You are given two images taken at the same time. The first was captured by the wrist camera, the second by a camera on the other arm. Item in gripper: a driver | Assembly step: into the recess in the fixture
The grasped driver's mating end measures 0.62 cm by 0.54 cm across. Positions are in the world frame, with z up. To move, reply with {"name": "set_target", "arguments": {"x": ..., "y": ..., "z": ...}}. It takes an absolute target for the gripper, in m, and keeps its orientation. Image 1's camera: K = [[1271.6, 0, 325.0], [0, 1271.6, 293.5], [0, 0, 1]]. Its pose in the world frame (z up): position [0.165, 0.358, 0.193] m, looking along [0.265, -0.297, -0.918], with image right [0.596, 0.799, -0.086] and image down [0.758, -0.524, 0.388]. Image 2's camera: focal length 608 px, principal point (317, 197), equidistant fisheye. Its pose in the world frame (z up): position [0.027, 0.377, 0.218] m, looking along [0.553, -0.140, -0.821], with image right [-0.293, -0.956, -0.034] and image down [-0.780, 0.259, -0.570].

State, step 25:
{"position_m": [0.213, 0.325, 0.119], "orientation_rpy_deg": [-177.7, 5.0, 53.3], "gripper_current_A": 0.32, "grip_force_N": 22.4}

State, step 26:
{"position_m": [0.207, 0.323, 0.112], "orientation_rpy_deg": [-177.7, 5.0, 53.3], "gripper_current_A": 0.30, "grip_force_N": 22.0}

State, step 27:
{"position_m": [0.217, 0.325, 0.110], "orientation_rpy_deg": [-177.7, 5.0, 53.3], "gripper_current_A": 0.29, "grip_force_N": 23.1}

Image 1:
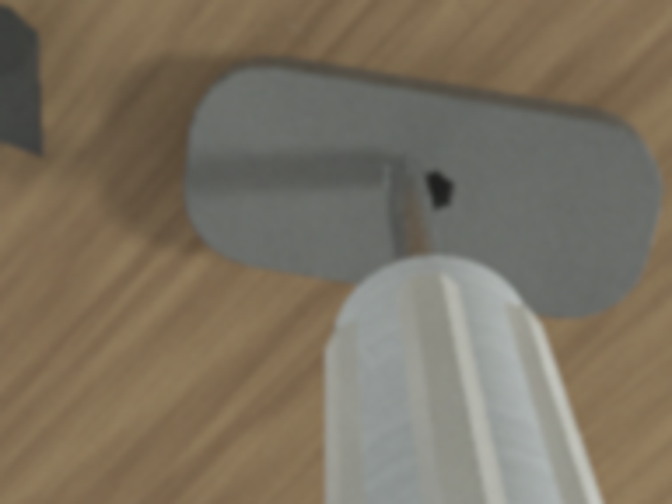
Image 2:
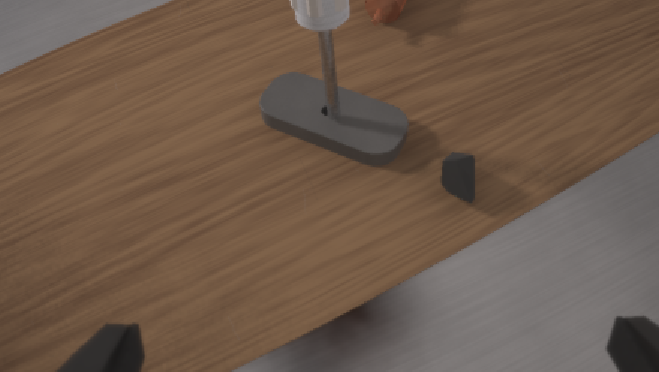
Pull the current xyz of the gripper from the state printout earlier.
[0.217, 0.325, 0.110]

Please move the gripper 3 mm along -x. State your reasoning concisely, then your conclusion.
Now at [0.217, 0.325, 0.110]
Move by [-0.003, 0.000, 0.000]
x: 0.217 - 0.003 = 0.214
y: 0.325 + 0.000 = 0.325
z: 0.110 + 0.000 = 0.110
=> {"name": "set_target", "arguments": {"x": 0.214, "y": 0.325, "z": 0.110}}

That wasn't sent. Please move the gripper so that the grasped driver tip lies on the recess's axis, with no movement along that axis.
{"name": "set_target", "arguments": {"x": 0.223, "y": 0.326, "z": 0.110}}

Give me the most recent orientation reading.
[-177.7, 5.0, 53.3]

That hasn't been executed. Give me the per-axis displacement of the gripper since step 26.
[0.010, 0.002, -0.002]
